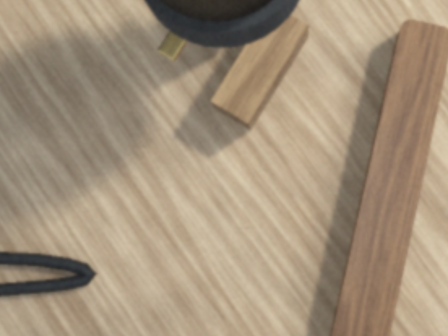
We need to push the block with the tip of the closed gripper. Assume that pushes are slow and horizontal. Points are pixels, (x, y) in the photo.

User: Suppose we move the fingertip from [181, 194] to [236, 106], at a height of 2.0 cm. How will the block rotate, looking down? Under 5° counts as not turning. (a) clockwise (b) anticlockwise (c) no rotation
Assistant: c
